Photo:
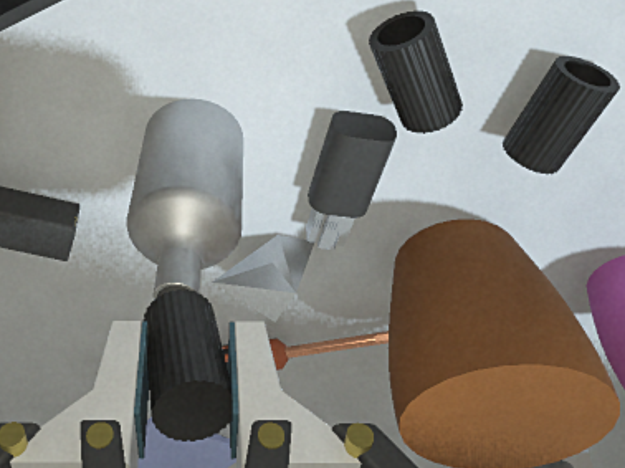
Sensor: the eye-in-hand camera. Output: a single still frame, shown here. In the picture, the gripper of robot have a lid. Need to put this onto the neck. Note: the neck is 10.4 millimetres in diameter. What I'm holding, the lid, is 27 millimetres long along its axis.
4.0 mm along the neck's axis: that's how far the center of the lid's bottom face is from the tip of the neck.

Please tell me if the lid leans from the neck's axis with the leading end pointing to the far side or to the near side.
far side
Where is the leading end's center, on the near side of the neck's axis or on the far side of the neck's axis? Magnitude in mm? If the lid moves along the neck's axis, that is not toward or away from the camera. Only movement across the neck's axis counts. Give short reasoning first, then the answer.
Leading end at (179, 318), neck at (175, 298)
Gap along the axis ≈ 4.0 mm
Pushed straight on, it lands at (180, 303)
Its miss has a component of 4.9 px to the far side
Scale that way ≈ 2.75 px/mm
Offset = 4.9 / 2.75 = 1.8 mm
Answer: far side, 1.8 mm
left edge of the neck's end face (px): (153, 295)
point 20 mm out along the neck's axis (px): (166, 377)
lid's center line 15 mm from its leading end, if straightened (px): (172, 378)
